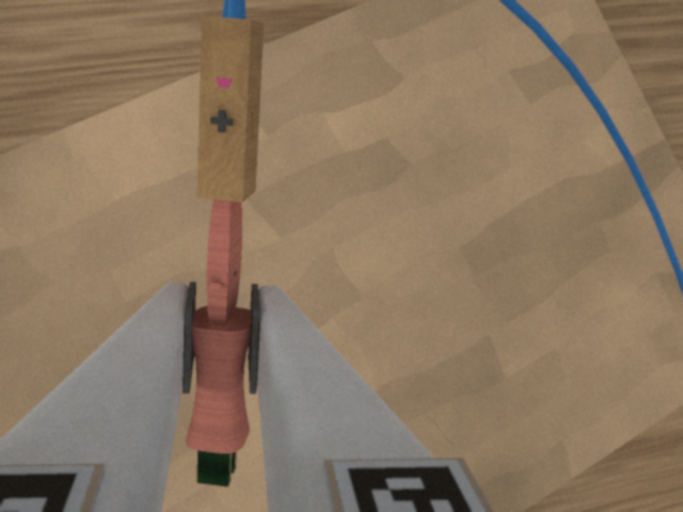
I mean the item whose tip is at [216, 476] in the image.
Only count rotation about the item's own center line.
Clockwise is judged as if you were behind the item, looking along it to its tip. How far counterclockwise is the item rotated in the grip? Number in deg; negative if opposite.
-14

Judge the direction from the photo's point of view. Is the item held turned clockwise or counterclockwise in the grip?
Clockwise

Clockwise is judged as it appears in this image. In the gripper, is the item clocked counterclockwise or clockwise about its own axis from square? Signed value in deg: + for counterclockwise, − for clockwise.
-14
